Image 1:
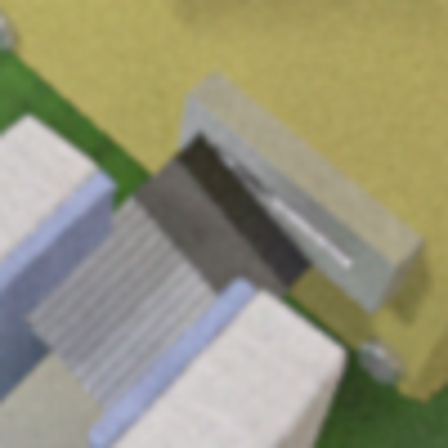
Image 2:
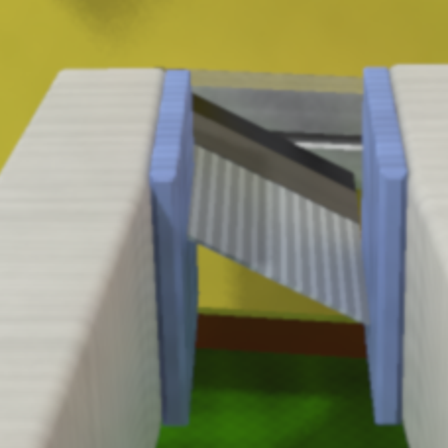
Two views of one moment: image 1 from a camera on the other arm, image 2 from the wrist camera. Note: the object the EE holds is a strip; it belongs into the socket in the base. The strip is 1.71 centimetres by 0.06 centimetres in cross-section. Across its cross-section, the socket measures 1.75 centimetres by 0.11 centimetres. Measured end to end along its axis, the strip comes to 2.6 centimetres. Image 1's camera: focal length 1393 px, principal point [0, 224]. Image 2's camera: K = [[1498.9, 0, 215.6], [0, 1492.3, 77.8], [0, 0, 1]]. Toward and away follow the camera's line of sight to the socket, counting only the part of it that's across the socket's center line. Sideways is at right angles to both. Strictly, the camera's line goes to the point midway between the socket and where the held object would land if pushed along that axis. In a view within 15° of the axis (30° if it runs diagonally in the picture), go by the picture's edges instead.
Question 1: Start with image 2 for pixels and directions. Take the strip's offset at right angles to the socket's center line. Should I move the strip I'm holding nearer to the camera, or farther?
I should move it farther.

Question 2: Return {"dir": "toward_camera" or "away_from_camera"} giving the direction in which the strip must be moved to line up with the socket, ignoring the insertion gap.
{"dir": "away_from_camera"}

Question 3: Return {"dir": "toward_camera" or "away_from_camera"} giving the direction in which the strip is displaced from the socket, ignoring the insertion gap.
{"dir": "toward_camera"}

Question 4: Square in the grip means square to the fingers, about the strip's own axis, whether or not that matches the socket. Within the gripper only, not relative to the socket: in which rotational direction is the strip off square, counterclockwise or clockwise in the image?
Clockwise

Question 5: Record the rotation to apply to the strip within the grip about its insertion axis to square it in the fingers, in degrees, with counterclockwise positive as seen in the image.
+30°

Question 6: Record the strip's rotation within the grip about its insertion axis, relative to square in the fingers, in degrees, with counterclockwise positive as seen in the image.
-30°

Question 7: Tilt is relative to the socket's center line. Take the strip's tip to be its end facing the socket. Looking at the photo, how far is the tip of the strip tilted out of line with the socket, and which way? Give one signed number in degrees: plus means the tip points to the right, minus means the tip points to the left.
-4°

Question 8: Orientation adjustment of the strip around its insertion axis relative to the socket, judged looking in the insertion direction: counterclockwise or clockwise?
counterclockwise

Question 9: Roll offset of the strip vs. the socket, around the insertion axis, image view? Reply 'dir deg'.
cw 28

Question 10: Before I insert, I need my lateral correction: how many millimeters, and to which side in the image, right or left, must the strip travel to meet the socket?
1.6 mm, right

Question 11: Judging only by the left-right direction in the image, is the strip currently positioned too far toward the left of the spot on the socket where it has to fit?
Yes

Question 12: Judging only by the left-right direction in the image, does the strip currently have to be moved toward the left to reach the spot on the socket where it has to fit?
No
